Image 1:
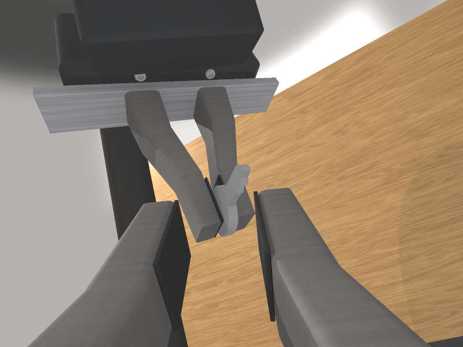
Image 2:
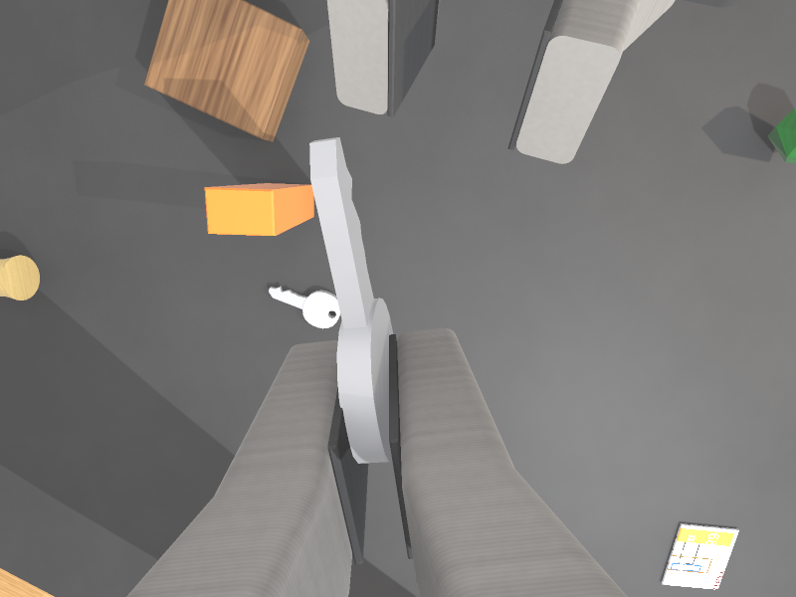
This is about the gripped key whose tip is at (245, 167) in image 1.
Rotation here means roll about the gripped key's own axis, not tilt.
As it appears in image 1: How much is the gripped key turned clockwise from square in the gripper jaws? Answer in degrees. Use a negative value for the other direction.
+5
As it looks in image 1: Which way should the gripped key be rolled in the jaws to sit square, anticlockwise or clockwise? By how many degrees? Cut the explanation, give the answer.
Anticlockwise, 5°
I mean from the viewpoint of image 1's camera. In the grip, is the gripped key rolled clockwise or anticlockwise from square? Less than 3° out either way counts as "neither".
Clockwise
